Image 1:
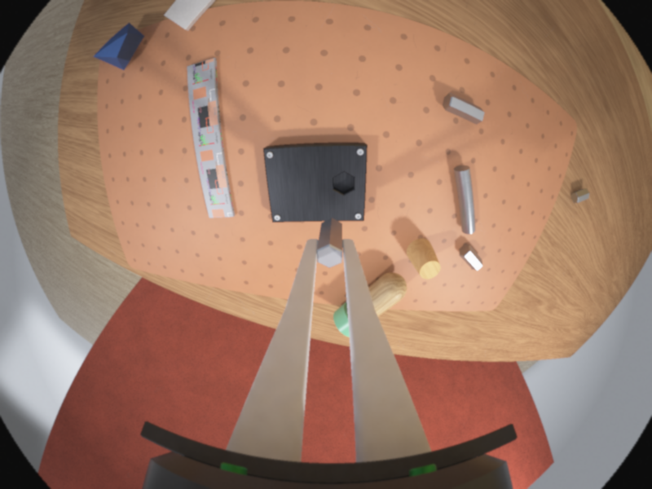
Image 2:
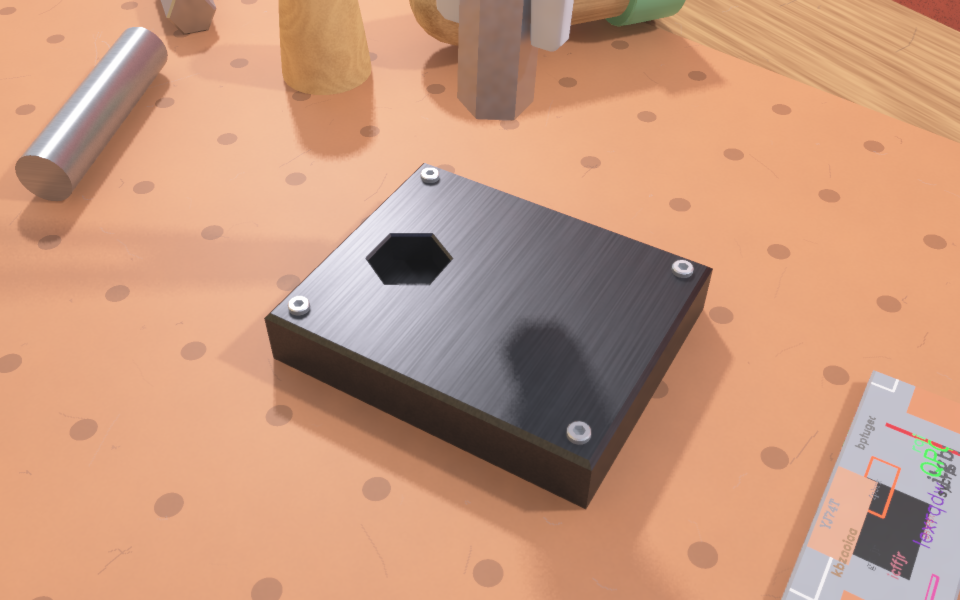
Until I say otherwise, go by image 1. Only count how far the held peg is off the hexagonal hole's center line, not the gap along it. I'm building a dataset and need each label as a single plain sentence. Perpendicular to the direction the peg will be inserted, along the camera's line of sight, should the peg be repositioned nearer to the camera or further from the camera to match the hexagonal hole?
It should be repositioned nearer to the camera.

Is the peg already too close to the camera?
No

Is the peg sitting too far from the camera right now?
Yes

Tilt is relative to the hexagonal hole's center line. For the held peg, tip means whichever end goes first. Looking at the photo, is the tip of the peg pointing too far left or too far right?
It's pointing too far right.

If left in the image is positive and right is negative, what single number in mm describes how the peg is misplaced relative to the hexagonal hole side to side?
+11.7 mm

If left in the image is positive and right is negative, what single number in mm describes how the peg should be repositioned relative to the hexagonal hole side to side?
-11.7 mm
